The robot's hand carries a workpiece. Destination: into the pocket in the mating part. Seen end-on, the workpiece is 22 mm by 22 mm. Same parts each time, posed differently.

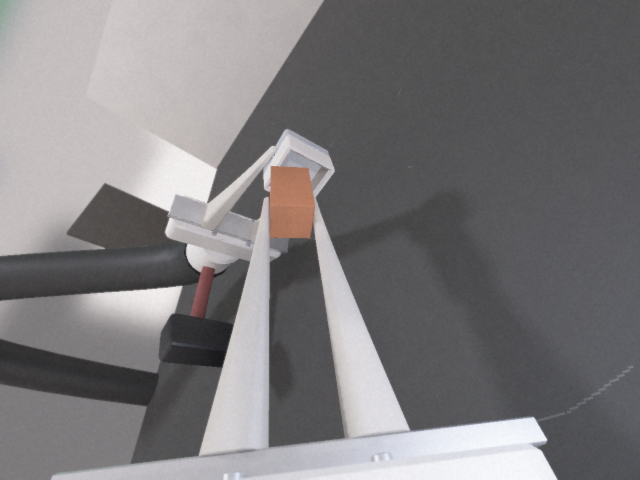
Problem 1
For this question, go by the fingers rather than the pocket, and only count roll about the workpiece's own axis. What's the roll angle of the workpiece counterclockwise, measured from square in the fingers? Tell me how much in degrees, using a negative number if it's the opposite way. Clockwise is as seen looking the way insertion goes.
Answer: -7

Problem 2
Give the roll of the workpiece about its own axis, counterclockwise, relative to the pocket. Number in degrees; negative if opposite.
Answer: +26

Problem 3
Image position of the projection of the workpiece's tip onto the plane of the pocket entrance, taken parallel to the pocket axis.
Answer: (288, 180)

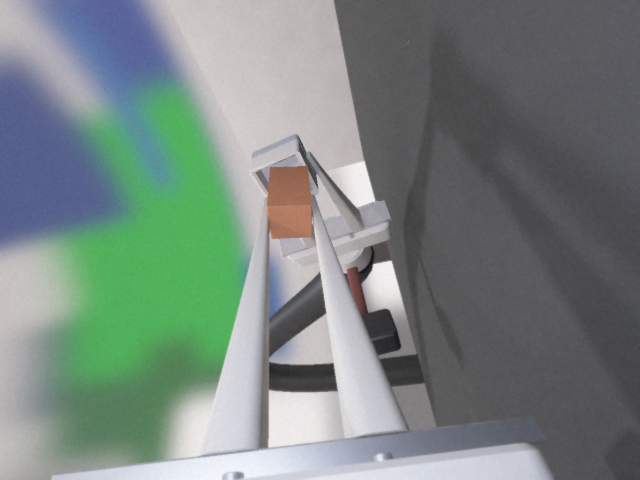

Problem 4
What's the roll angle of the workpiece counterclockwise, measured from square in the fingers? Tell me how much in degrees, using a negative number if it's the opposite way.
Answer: 0

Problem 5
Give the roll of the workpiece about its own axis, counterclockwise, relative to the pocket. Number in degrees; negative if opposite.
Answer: -22

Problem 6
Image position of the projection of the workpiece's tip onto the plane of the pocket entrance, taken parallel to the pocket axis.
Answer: (290, 180)

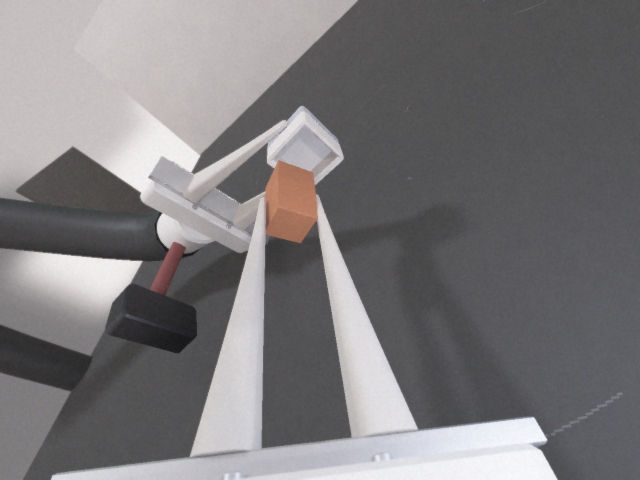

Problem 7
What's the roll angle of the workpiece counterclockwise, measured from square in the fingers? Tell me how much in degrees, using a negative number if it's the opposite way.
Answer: -26

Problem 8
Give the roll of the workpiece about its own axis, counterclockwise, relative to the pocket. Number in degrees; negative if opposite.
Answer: +19

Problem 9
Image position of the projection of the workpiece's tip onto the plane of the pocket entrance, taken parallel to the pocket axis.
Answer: (288, 177)

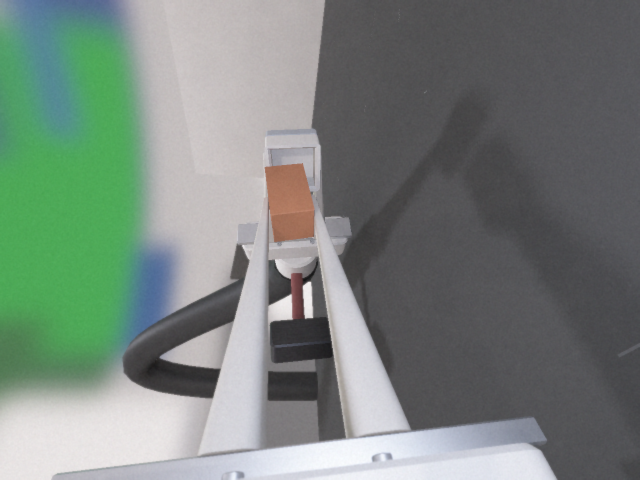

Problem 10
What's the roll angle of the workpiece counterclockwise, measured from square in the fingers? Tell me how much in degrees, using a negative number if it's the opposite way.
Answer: 0

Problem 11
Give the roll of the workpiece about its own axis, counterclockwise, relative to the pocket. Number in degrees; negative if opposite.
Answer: 0

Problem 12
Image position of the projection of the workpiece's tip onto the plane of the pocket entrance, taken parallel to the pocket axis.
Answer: (284, 170)

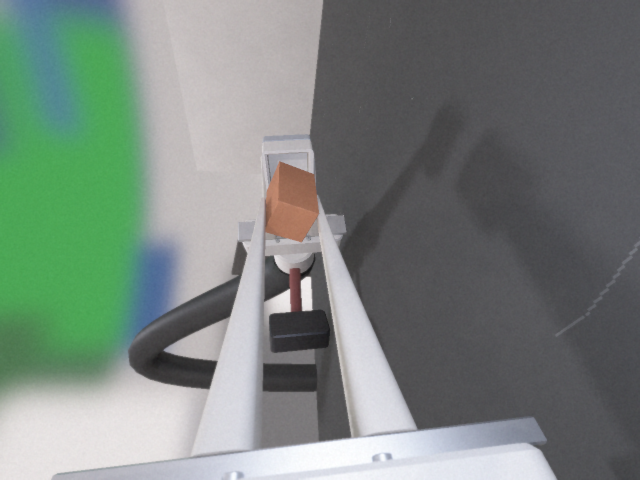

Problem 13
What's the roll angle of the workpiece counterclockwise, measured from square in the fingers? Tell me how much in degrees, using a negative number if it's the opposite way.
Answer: -25

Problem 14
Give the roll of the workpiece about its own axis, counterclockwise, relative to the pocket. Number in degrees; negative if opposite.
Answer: -25

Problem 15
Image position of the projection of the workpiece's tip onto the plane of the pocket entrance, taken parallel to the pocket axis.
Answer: (288, 163)

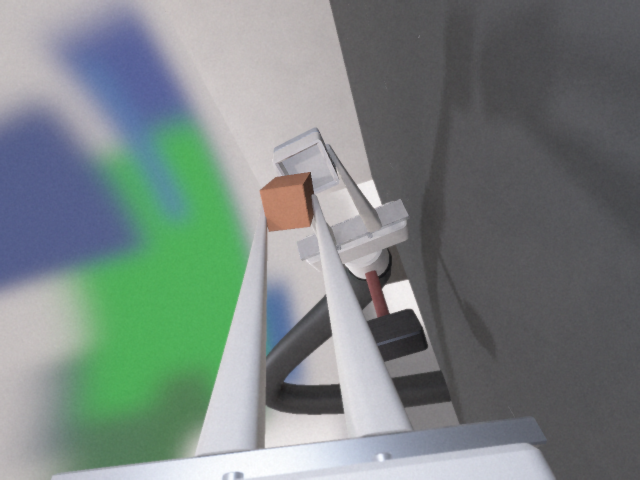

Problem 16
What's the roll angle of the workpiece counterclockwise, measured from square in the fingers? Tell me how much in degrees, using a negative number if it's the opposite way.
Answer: +7

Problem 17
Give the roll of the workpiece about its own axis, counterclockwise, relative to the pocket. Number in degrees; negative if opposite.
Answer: -16

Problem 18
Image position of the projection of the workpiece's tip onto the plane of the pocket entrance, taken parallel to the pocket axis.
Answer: (295, 183)

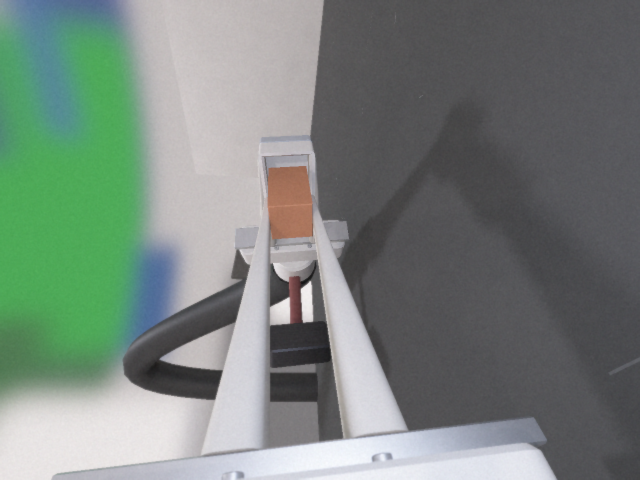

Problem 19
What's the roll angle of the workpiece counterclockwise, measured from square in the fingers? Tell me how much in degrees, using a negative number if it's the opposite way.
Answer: 0

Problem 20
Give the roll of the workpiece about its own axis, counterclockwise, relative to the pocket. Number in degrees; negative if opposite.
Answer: 0

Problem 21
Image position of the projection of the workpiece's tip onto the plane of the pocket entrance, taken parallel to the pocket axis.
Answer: (288, 177)

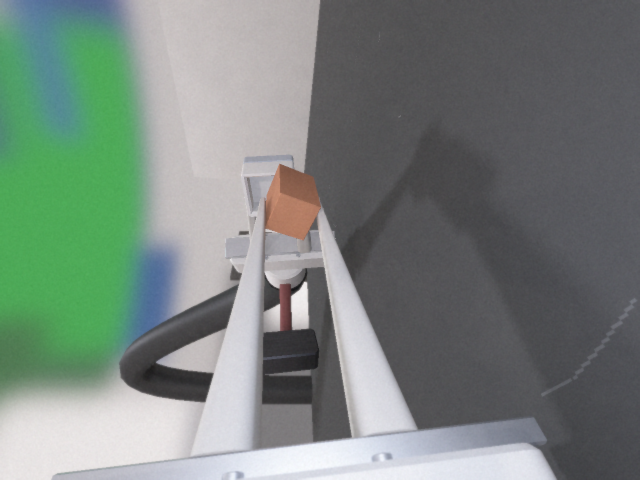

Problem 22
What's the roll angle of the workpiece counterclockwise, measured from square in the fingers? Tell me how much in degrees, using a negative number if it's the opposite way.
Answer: -26

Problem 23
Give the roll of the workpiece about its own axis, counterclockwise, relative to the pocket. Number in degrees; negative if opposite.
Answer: -26

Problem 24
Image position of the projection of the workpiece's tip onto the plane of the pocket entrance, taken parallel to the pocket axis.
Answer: (289, 179)
